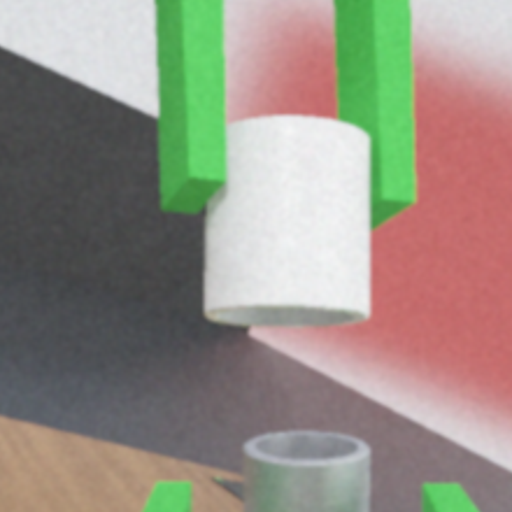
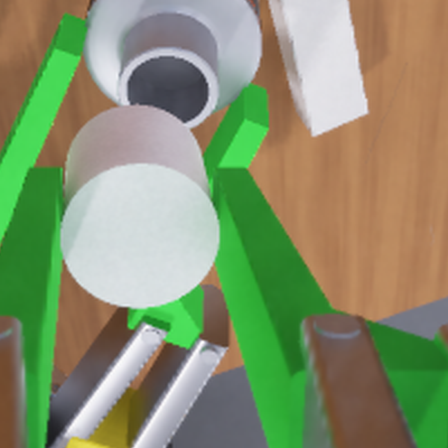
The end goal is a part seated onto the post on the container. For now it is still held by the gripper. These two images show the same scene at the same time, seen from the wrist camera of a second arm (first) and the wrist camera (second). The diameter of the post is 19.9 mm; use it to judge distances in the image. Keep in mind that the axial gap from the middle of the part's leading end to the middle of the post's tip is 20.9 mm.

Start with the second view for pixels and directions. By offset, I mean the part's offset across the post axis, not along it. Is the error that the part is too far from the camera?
Yes
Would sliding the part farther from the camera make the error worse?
Yes
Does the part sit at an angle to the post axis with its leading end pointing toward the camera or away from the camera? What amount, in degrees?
Away, 14.1°
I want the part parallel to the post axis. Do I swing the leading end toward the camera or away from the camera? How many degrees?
Toward, 14.1°
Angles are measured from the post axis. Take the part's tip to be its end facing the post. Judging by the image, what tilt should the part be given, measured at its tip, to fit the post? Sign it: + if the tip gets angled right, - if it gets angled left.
4.9°
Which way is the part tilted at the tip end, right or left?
Left
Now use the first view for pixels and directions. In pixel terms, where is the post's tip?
(306, 446)
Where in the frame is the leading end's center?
(286, 317)
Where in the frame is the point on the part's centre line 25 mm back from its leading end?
(288, 155)
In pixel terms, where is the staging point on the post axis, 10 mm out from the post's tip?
(307, 383)
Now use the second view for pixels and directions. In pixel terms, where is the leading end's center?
(134, 168)
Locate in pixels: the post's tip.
(167, 91)
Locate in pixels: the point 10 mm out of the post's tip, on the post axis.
(165, 120)
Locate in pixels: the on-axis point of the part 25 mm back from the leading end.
(139, 231)
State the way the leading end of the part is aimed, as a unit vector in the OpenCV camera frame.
[-0.03, -0.30, 0.95]
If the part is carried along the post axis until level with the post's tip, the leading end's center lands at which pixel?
(142, 105)
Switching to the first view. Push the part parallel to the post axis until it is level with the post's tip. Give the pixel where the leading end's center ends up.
(285, 454)
